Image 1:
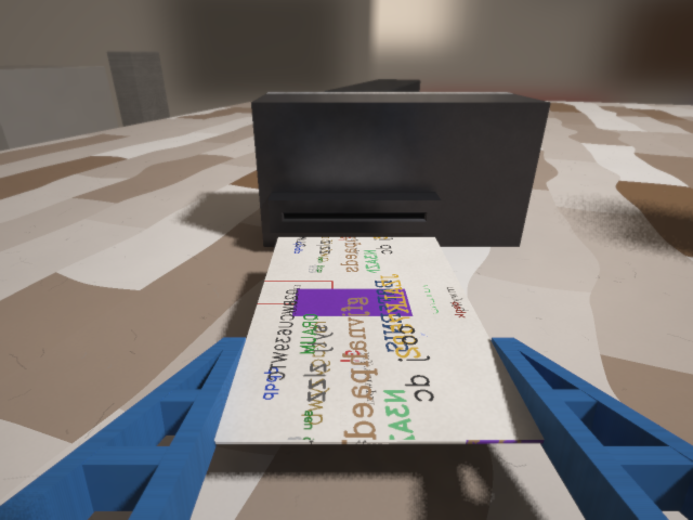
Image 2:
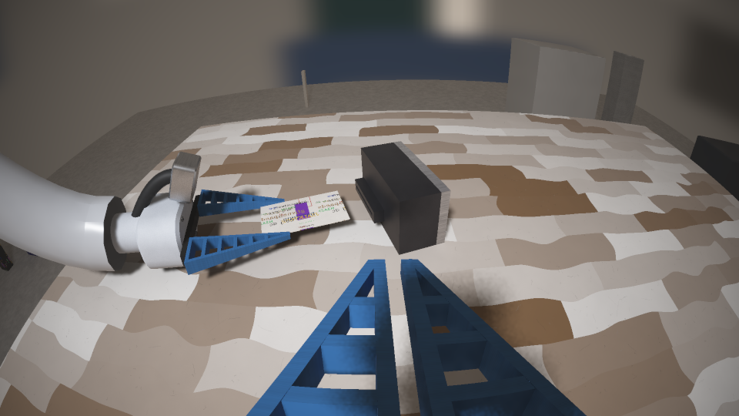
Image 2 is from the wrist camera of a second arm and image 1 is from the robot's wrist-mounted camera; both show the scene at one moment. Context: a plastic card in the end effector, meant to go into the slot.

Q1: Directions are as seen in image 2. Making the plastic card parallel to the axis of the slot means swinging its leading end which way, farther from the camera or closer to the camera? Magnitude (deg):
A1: 0°

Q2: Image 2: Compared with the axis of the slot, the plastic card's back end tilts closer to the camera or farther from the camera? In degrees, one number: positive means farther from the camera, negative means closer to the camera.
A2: 0

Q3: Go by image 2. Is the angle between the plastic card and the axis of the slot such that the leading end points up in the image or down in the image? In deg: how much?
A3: 0°

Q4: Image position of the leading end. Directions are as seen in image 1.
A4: [356, 238]

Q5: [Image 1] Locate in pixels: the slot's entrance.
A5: [354, 216]

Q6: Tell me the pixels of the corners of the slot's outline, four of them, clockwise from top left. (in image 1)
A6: [283, 214], [425, 214], [424, 219], [284, 219]

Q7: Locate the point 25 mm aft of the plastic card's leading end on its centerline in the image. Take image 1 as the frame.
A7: [360, 271]

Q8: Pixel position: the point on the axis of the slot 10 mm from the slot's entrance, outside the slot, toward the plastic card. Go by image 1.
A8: [355, 226]

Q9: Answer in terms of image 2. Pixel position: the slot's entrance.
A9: [363, 199]

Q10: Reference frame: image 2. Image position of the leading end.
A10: [343, 204]

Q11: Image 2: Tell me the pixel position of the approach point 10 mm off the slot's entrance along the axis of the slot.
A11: [354, 201]

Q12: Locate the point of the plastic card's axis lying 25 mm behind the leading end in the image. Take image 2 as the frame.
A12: [319, 209]

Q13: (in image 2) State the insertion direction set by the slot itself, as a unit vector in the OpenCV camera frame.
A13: [0.95, -0.21, 0.22]

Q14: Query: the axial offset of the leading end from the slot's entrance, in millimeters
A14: 21.9

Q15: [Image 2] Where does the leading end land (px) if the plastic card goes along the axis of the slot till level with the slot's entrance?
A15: [363, 199]

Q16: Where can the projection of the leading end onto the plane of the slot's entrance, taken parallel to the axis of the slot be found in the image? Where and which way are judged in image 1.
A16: [354, 216]
